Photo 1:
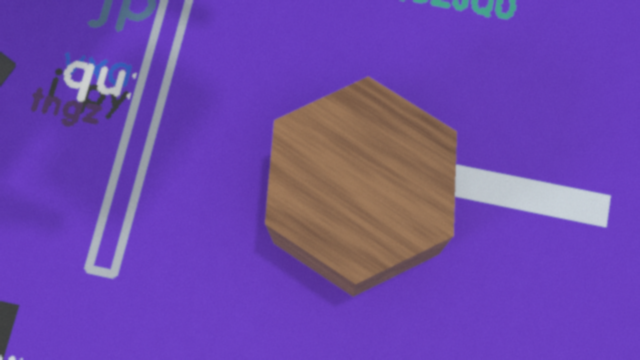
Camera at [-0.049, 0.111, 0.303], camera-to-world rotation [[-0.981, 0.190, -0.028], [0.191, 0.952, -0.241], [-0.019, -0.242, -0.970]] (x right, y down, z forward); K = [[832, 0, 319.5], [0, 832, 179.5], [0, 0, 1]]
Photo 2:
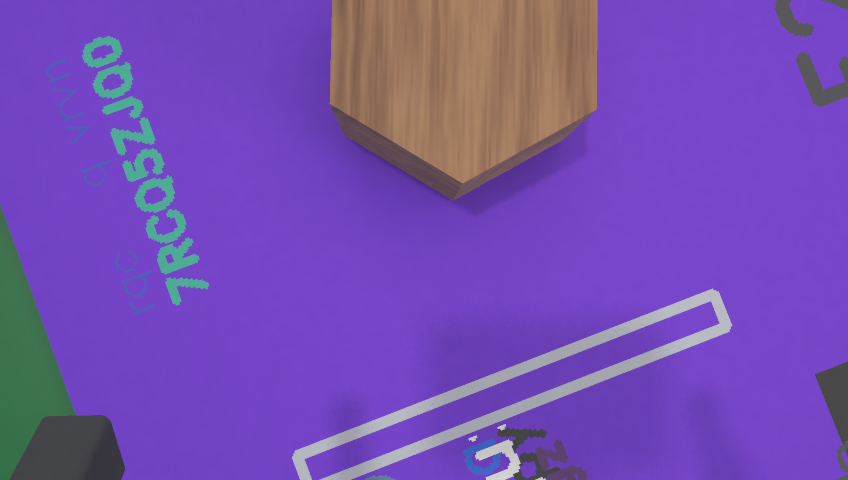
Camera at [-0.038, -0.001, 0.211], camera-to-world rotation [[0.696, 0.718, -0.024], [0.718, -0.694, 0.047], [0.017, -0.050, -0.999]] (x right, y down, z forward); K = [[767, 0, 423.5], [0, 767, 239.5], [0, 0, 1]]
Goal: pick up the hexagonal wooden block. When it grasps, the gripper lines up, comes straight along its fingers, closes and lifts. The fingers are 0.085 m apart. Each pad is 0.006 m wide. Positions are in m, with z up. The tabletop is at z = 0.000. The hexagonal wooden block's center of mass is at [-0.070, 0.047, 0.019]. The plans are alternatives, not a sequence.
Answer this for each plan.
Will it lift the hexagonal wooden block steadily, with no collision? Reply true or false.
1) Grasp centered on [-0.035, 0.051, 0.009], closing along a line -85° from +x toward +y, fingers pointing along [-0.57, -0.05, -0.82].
false
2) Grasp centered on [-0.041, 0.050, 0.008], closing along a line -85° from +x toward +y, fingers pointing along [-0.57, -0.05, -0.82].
false
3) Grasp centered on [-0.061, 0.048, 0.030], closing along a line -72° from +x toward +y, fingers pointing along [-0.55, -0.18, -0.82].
true
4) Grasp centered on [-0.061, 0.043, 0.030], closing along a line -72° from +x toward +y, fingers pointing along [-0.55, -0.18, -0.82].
true
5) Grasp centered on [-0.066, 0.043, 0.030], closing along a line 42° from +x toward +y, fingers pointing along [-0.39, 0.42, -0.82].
true
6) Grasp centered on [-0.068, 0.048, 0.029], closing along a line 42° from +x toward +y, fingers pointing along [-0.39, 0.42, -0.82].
true
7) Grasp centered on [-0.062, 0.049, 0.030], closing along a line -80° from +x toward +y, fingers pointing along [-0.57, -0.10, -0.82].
true
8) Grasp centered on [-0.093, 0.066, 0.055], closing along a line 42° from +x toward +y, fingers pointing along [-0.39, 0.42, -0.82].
false
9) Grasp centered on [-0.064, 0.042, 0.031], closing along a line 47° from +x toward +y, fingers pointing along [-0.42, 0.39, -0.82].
true
